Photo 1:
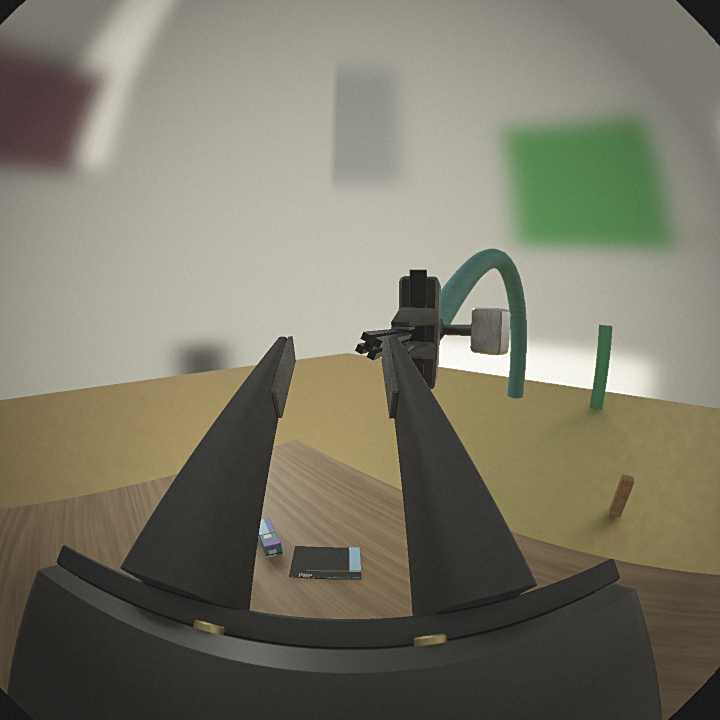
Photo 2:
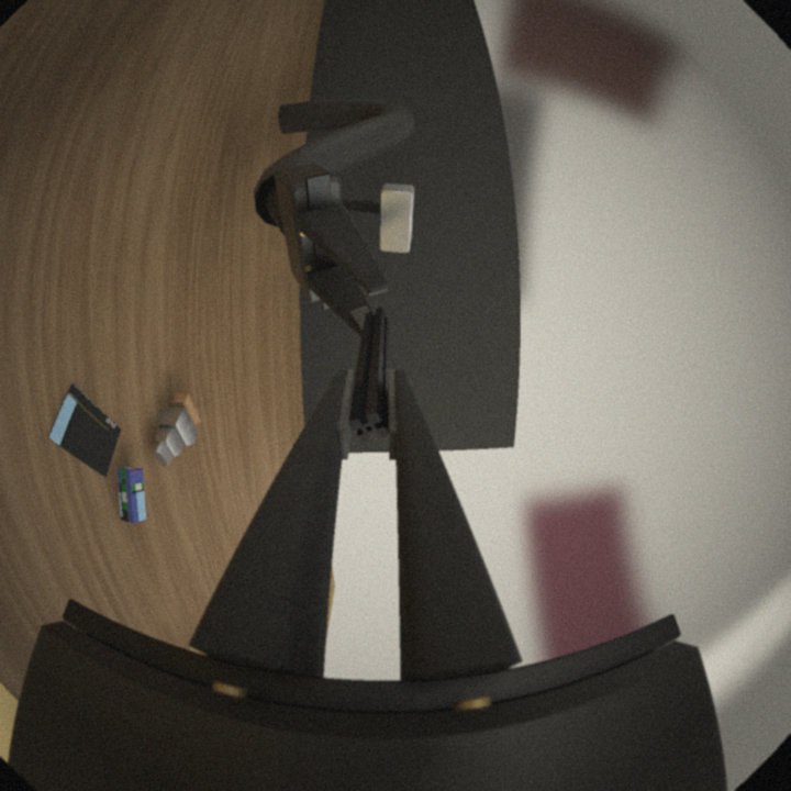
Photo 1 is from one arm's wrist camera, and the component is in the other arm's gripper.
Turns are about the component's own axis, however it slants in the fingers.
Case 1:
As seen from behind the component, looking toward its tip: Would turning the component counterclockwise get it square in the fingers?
no
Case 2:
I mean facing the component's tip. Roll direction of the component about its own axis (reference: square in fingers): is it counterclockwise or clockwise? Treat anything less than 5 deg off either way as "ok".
clockwise
